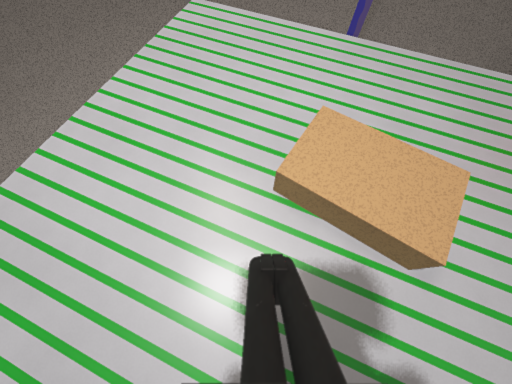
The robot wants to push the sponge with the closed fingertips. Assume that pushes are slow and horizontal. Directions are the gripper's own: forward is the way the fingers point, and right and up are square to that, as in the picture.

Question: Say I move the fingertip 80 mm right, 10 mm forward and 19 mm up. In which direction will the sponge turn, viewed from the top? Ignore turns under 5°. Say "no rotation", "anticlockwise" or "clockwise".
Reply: anticlockwise
